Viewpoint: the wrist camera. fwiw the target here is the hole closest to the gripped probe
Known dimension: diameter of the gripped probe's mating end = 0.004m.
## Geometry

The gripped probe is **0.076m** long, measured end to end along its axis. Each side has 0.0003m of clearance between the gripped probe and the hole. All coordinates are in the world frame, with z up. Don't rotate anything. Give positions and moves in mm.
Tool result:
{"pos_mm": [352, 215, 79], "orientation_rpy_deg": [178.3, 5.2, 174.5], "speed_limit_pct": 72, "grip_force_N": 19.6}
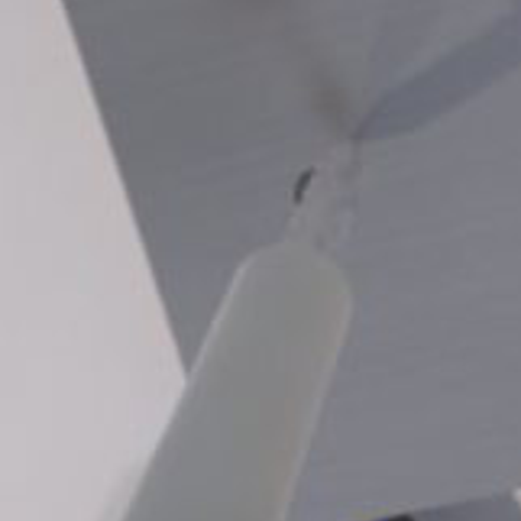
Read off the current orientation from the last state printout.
[178.3, 5.2, 174.5]
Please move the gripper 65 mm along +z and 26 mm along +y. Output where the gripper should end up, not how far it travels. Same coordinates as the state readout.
[352, 241, 144]
